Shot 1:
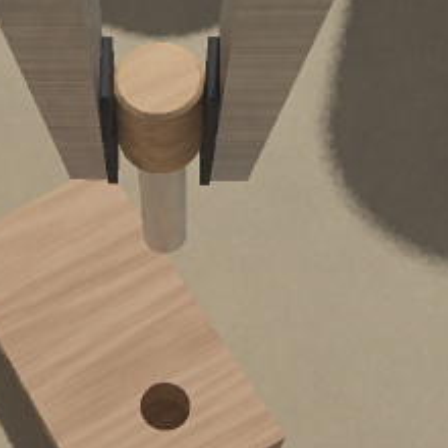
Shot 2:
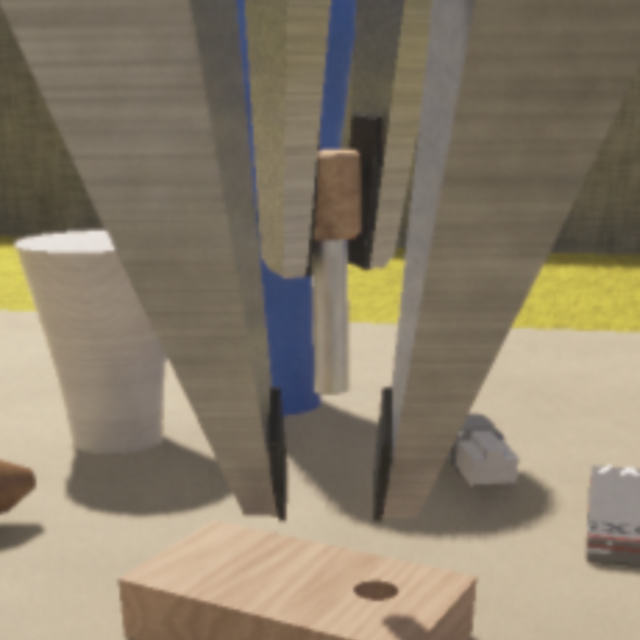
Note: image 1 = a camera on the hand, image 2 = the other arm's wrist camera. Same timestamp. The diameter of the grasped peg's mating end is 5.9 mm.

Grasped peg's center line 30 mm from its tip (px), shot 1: x=159, y=113
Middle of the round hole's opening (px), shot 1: x=165, y=406
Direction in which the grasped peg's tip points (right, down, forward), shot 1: [0.07, 0.39, 0.92]
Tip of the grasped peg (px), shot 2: x=331, y=390
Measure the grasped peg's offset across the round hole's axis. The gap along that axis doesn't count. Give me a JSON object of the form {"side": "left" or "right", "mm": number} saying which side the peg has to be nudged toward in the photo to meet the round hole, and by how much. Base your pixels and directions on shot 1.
{"side": "right", "mm": 1}
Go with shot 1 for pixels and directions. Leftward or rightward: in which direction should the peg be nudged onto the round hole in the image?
Rightward
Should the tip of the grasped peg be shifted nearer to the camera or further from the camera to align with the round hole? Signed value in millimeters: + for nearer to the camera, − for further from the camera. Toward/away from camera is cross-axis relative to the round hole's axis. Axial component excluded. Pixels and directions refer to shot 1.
15
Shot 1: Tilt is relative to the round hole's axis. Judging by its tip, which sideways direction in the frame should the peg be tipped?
Left
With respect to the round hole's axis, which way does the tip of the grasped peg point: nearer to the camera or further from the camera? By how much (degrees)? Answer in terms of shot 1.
0 degrees
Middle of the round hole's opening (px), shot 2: x=376, y=590
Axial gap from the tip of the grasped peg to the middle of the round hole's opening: 32 mm
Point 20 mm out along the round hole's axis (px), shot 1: x=166, y=365
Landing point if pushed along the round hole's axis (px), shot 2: x=330, y=560
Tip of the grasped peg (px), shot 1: x=165, y=233
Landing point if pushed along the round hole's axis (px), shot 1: x=163, y=319
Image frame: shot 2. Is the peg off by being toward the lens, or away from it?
Away from the lens, 12 mm.
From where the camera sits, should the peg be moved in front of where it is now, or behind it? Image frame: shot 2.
in front
